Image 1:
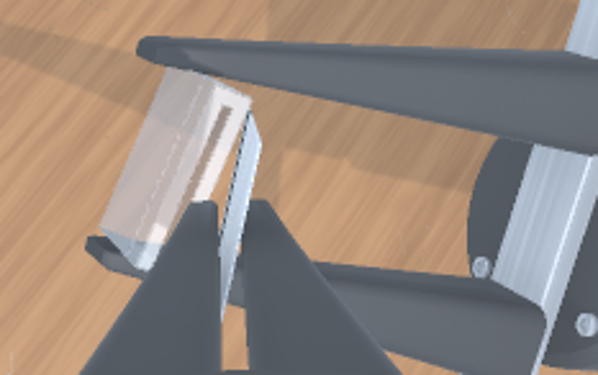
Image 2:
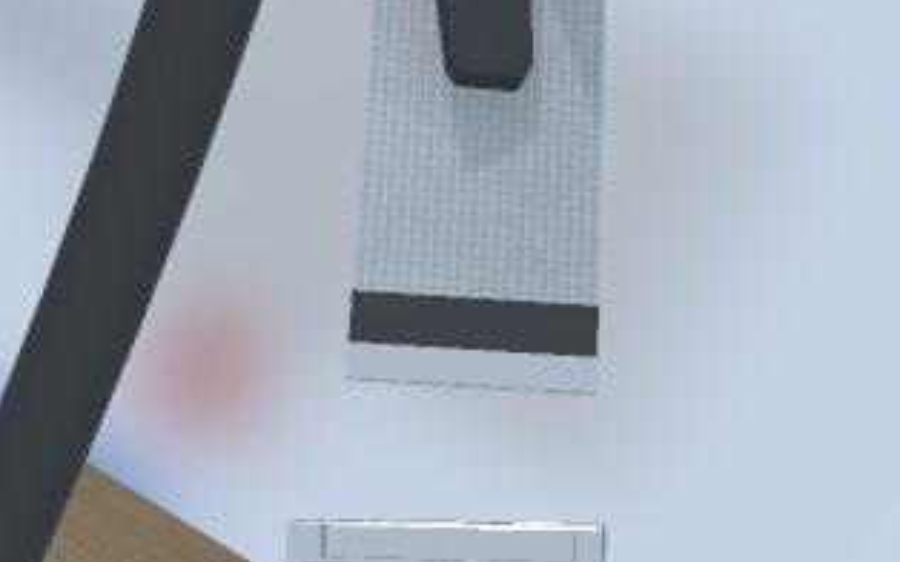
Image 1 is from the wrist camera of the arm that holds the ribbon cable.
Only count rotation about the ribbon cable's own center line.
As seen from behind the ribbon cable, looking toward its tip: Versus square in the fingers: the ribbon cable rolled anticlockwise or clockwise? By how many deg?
14.8 deg clockwise
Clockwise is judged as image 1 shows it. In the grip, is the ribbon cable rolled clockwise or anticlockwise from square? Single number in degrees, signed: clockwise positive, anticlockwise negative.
14.8
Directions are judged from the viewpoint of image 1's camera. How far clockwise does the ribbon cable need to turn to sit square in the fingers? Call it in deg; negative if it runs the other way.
-14.8
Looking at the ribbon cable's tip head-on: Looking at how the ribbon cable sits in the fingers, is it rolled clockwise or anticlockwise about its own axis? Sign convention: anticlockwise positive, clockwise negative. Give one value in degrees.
14.8
